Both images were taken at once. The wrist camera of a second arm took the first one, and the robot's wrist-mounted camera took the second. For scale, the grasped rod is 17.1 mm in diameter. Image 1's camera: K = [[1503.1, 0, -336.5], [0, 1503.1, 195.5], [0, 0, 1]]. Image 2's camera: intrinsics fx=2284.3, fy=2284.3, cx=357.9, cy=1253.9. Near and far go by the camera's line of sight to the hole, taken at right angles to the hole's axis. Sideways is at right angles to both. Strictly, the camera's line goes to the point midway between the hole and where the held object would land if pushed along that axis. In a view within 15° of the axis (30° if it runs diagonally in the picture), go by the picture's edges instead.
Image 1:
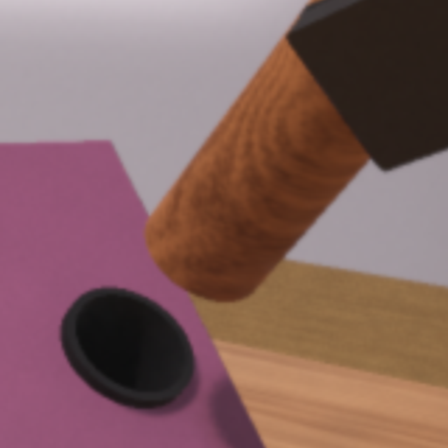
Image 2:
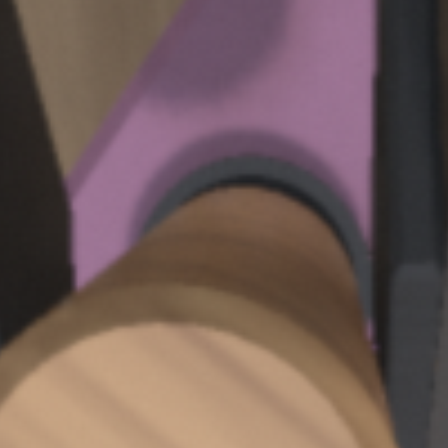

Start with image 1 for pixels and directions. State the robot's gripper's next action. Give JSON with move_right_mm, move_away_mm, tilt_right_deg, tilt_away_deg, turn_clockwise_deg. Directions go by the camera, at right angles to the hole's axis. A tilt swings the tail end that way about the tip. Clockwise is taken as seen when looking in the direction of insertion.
{"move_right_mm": 0.0, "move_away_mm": 0.0, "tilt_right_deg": 0, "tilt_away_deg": 0, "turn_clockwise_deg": 0}
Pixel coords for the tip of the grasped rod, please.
(199, 256)
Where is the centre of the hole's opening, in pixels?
(130, 342)
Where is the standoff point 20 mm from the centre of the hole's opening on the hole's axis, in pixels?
(193, 263)
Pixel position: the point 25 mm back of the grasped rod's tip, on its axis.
(293, 139)
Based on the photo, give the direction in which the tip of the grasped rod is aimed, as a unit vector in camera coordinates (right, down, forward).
[-0.21, 0.62, 0.76]
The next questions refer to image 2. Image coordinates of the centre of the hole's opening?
(252, 291)
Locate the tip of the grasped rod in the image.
(245, 313)
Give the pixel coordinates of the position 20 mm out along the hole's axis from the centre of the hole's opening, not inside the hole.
(245, 311)
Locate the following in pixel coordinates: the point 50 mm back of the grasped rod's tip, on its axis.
(221, 388)
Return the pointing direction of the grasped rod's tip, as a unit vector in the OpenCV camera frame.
[-0.02, -0.45, 0.89]
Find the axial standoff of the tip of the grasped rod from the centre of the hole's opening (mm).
21.6 mm
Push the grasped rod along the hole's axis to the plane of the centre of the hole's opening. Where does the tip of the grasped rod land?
(252, 291)
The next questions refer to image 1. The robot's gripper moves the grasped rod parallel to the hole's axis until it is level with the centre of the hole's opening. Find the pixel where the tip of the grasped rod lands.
(130, 342)
